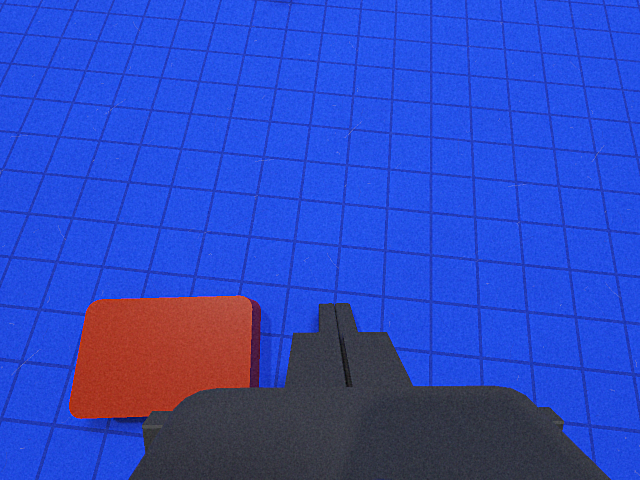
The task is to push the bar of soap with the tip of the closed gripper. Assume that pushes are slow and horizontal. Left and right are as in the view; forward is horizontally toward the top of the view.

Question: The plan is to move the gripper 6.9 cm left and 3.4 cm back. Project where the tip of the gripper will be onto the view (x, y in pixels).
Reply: [206, 381]

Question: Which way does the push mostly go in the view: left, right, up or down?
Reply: left

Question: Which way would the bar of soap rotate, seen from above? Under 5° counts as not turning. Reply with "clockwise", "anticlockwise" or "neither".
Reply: clockwise

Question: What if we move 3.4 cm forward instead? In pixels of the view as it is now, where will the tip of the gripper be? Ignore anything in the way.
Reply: [333, 256]

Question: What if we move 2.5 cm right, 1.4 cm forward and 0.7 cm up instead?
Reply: [378, 290]
